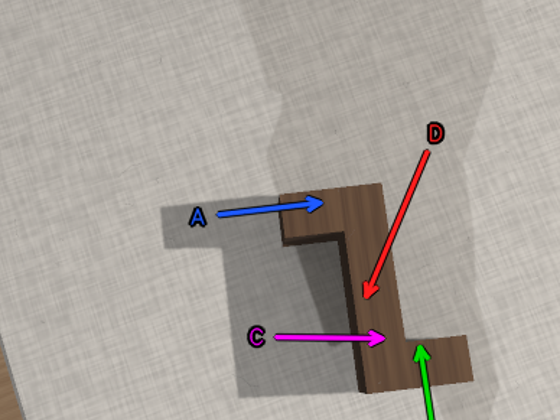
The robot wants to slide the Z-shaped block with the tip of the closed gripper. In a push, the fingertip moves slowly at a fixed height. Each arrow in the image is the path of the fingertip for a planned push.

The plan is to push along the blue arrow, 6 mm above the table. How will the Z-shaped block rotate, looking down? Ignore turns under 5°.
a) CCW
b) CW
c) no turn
b
